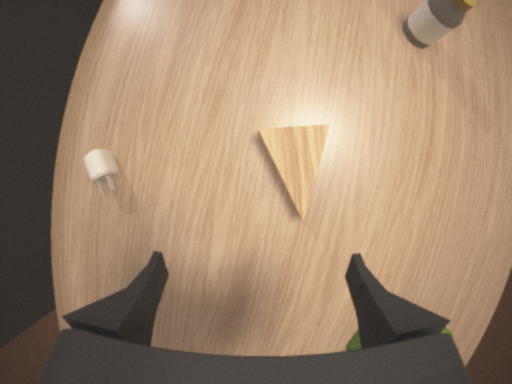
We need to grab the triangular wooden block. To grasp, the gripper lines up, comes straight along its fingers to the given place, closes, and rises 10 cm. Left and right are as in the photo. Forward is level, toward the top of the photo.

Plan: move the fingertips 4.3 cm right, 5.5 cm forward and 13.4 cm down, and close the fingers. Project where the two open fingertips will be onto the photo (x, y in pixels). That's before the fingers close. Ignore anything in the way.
[254, 160] and [344, 162]

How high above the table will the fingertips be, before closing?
0.8 cm

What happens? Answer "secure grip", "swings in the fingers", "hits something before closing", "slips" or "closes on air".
secure grip

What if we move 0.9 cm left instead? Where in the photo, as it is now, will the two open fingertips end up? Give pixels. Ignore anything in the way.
[149, 262] and [330, 266]

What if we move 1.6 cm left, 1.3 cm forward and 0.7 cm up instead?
[129, 240] and [322, 246]
